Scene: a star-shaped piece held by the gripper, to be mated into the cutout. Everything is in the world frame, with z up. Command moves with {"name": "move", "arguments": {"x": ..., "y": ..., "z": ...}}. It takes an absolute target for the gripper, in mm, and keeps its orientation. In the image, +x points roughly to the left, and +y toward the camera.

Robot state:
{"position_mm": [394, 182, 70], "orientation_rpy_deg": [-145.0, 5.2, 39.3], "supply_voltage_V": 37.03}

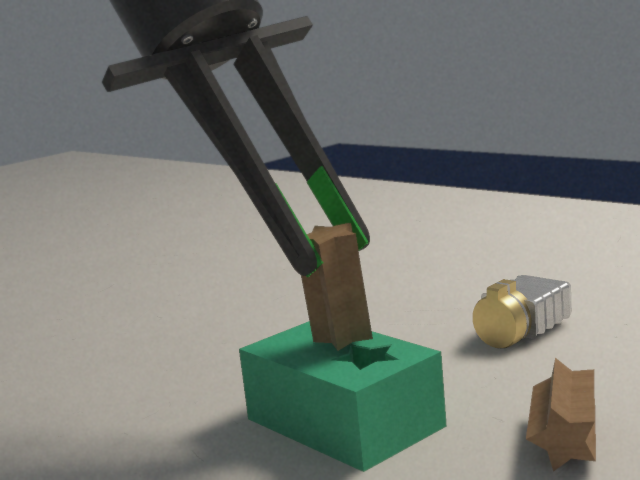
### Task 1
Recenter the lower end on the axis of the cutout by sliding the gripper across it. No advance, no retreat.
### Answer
{"name": "move", "arguments": {"x": 386, "y": 195, "z": 70}}

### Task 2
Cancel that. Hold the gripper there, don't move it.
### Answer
{"name": "move", "arguments": {"x": 394, "y": 182, "z": 70}}

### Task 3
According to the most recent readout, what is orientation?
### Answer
[-145.0, 5.2, 39.3]
